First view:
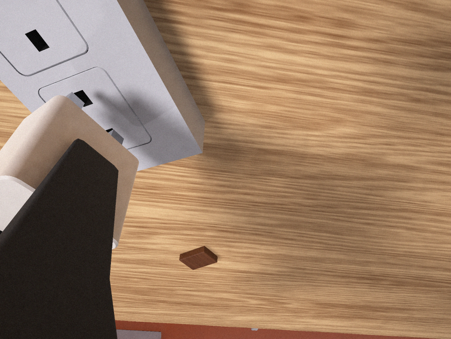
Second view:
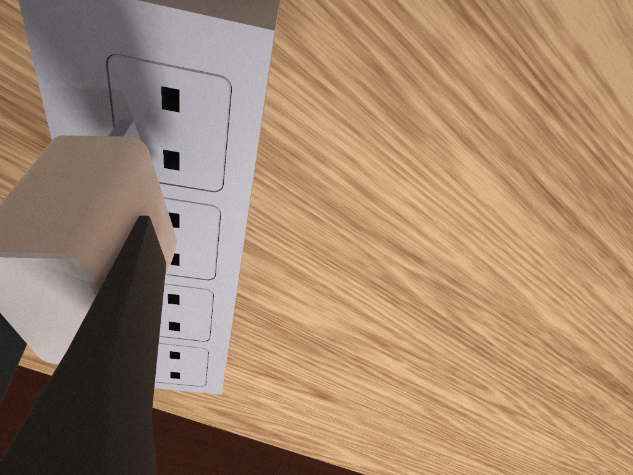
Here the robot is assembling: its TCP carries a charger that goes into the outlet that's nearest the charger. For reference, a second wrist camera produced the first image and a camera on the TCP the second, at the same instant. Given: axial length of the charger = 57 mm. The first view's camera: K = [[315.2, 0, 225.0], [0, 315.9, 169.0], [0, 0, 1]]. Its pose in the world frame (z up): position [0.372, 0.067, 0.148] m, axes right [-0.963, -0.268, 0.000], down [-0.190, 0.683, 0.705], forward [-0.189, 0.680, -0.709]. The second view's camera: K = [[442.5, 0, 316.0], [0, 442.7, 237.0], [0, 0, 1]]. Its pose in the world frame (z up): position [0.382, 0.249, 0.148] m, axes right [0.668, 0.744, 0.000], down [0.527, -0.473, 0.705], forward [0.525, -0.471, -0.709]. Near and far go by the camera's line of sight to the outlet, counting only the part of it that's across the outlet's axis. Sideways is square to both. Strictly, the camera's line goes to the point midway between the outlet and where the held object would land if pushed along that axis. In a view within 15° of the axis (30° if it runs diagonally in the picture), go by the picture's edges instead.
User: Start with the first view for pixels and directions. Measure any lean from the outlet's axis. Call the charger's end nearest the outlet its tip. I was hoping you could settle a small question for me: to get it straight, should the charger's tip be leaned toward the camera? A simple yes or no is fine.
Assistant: Yes
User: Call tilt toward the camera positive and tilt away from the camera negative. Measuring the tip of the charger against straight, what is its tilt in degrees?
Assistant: -2°
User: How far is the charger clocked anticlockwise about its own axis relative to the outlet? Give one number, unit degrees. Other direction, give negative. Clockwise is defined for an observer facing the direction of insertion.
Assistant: 12
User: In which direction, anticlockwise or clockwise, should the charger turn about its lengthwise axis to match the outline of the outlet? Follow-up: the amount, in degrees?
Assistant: clockwise, 12°
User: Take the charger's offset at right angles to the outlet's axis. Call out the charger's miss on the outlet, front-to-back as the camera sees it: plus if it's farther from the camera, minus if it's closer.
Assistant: -8.3 mm
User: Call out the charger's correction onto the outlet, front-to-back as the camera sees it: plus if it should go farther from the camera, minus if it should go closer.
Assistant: +8.3 mm
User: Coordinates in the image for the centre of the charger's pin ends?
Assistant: (96, 118)
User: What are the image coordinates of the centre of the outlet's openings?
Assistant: (98, 117)
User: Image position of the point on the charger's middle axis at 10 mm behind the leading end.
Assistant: (89, 132)
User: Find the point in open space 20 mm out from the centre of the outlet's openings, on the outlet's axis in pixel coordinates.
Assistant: (84, 145)
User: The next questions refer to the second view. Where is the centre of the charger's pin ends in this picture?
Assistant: (141, 160)
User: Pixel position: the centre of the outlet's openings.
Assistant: (171, 131)
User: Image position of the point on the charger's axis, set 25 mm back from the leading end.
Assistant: (111, 216)
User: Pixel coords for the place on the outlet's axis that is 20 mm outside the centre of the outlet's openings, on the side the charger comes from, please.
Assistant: (154, 170)
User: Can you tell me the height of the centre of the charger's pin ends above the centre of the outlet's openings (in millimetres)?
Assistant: 10.3 mm
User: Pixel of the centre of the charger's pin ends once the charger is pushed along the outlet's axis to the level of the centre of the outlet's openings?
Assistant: (150, 142)
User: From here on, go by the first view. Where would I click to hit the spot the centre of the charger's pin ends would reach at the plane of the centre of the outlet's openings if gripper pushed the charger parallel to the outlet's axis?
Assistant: (103, 104)
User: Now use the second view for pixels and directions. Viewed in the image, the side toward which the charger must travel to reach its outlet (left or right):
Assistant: Right
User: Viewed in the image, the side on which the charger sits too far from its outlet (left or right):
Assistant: Left
